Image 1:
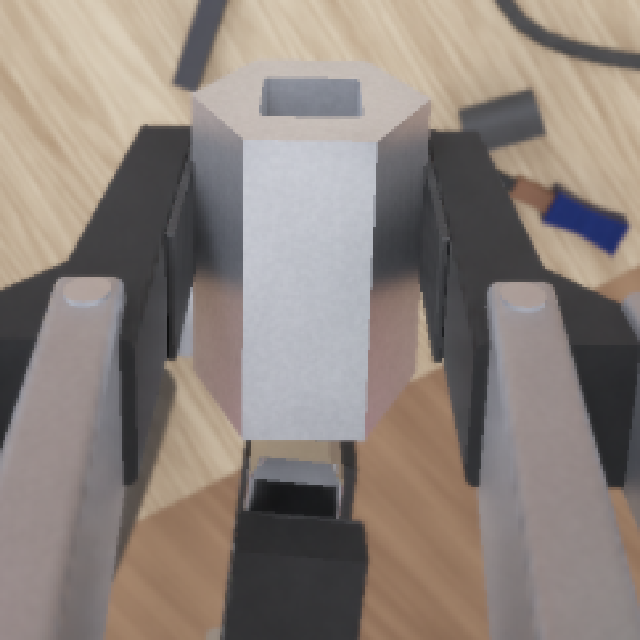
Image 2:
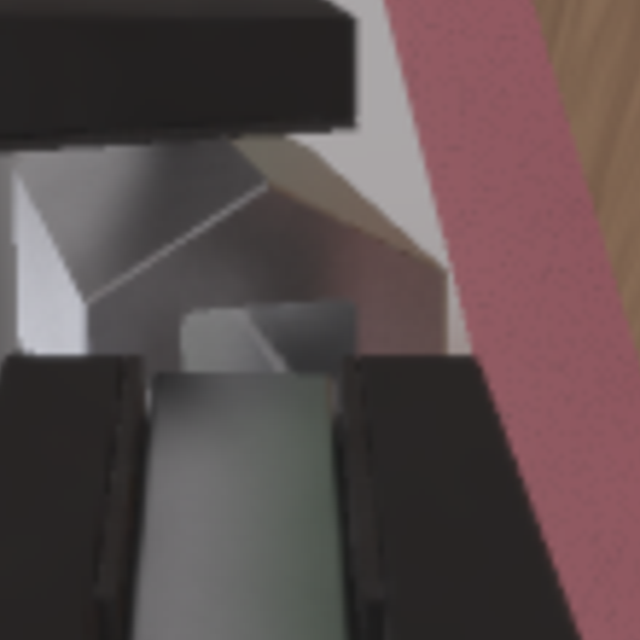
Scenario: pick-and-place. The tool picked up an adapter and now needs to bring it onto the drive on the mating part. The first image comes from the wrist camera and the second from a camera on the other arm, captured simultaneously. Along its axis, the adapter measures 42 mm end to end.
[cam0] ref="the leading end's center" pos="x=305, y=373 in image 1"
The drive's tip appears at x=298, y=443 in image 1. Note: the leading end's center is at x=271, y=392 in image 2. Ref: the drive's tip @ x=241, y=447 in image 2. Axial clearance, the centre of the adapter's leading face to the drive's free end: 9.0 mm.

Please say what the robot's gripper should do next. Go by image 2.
Tilt the adapter's tail end 13 degrees right and 6 degrees toward the camera, pivoting on its leading end. Move the adapter 2.1 mm left. Then guide it straight on.
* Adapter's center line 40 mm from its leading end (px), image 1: x=311, y=110
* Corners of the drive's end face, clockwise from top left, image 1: x=261, y=421, x=334, y=428, x=337, y=467, x=259, y=459
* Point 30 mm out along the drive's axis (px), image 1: x=325, y=232
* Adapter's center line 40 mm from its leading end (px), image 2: x=169, y=247
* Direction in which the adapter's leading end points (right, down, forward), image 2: [0.24, 0.13, -0.96]
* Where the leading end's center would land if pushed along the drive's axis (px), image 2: x=272, y=449
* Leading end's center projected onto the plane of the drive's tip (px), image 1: x=296, y=435
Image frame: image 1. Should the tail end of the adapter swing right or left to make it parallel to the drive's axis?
Right
